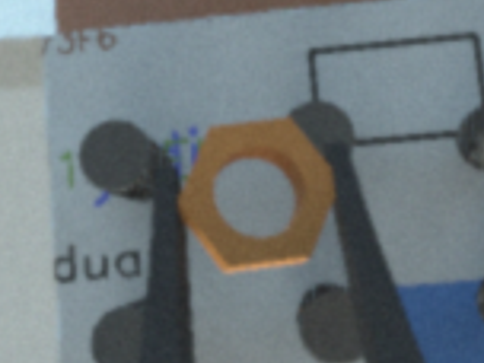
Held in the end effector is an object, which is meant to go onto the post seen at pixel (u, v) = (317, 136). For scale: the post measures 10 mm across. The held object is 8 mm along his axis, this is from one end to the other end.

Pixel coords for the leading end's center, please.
(252, 201)

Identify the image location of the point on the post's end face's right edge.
(355, 135)

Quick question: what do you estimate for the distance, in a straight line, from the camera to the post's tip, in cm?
12.8 cm

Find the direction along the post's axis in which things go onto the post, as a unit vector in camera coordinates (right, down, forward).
[0.10, 0.16, 0.98]

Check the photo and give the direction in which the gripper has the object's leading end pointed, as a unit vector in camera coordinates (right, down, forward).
[-0.04, 0.24, 0.97]

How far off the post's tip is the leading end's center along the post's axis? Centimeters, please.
Can't tell exactly when looking along the axis: about 0 to 1.1 cm. A look from the side would settle it.

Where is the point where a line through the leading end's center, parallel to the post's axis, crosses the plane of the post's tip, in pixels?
(254, 204)

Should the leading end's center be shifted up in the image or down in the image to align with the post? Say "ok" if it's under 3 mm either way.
Up

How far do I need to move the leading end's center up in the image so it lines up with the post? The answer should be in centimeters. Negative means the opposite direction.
0.9

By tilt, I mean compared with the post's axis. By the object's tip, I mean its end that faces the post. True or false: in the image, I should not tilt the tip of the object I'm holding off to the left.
True
